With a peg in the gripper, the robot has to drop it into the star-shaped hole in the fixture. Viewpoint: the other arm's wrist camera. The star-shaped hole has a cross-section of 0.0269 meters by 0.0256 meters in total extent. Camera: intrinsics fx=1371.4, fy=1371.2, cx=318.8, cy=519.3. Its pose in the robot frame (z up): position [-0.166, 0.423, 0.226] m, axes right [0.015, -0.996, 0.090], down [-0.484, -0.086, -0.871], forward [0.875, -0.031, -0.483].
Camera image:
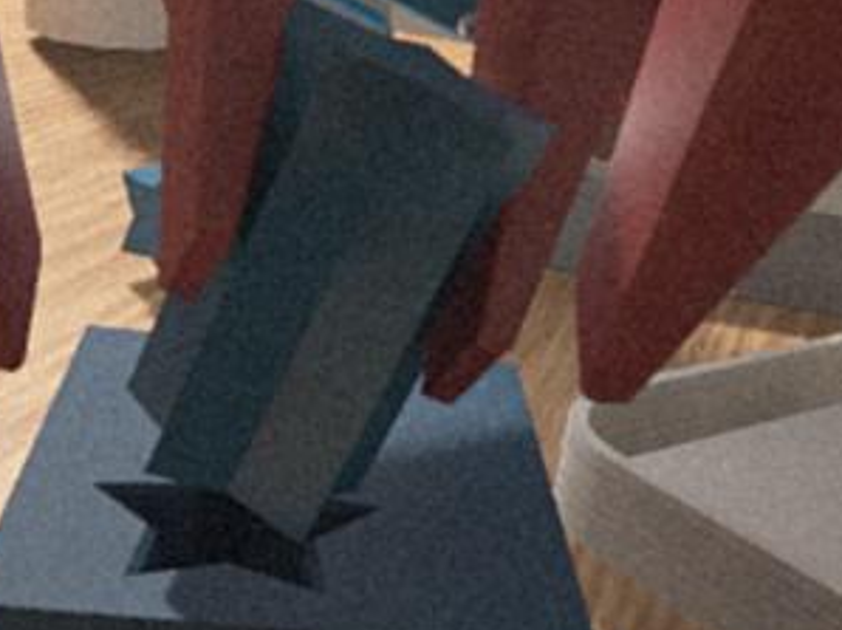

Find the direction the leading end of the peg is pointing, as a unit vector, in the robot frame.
[0.01, 0.34, -0.94]
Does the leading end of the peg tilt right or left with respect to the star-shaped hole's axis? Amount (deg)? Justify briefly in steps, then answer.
Leading end at x=237, y=458
30 mm back along its center line: x=366, y=194
If it were straight, that would be at x=257, y=163
The difference has a component of 111.1 px right
At about 10.96 px/mm, that's 111.1 / 10.96 = 10.1 mm
Its top leans asin(10.1 / 30) = 20° that way, so its leading end points left
Answer: left, 20°
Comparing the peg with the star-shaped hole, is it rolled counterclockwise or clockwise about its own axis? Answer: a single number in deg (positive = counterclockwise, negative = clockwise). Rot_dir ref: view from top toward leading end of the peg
-4
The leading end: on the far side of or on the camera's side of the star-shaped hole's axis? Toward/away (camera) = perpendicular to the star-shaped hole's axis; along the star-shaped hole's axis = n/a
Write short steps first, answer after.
Leading end at x=237, y=458, star-shaped hole at x=233, y=518
Gap along the axis ≈ 4.8 mm
Pushed straight in, it lands at x=234, y=500
Its miss has a component of 18.5 px away from the camera
Scale that way ≈ 4.72 px/mm
Offset = 18.5 / 4.72 = 3.9 mm
Answer: far side
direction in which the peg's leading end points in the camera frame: [-0.42, 0.79, 0.45]
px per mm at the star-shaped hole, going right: 10.0
